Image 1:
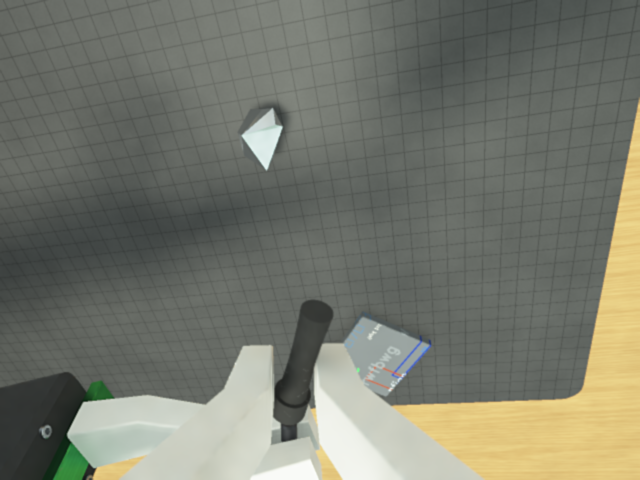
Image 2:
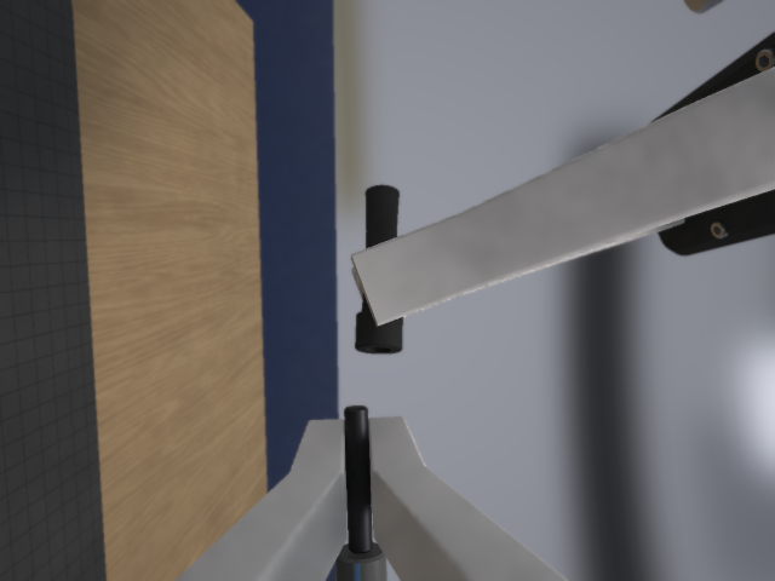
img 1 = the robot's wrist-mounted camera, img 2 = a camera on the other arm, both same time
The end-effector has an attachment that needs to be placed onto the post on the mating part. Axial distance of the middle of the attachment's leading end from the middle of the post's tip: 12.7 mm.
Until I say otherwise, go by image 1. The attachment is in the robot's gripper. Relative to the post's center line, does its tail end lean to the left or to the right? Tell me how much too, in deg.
12° right
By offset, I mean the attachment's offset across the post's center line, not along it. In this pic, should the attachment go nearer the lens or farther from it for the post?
Farther
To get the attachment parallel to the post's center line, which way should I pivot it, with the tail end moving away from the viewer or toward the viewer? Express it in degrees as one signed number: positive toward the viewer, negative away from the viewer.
-4
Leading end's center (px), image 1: (287, 409)
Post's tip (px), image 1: (288, 421)
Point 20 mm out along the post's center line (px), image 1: (287, 377)
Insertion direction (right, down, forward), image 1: [0.00, 0.87, 0.49]
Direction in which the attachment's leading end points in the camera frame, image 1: [-0.21, 0.82, 0.53]
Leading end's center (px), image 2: (378, 350)
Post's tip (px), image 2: (355, 406)
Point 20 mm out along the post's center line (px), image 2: (352, 319)
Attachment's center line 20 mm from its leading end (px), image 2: (380, 268)
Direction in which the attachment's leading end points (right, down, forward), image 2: [-0.03, 0.96, -0.29]
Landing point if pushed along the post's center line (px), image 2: (380, 405)
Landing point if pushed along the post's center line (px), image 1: (288, 437)
